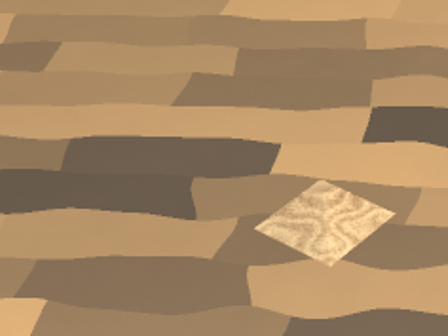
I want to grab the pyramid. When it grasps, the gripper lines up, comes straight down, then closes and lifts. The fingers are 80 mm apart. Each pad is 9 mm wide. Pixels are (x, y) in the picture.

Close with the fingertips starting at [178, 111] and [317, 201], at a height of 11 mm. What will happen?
A finger hits the pyramid on the way in.
